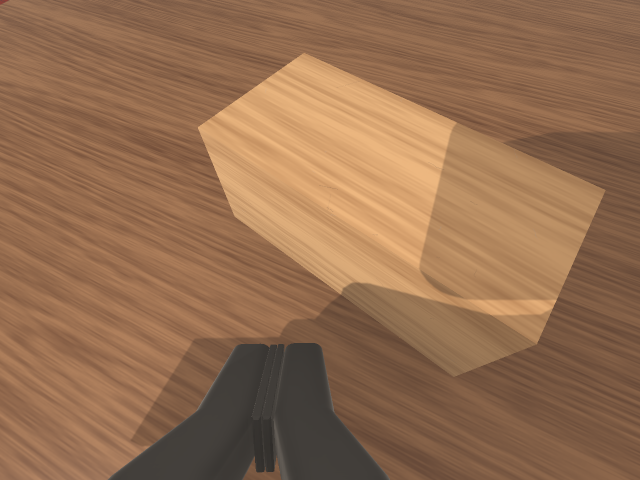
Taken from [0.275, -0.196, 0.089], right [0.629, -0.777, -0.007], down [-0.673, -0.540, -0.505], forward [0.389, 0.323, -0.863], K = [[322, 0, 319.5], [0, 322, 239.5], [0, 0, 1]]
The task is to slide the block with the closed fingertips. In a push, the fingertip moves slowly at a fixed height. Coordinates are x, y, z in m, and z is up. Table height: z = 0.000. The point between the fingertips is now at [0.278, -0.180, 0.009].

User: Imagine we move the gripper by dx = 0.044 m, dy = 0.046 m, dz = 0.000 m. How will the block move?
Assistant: It slides, and turns clockwise by about 15° (seen from above).
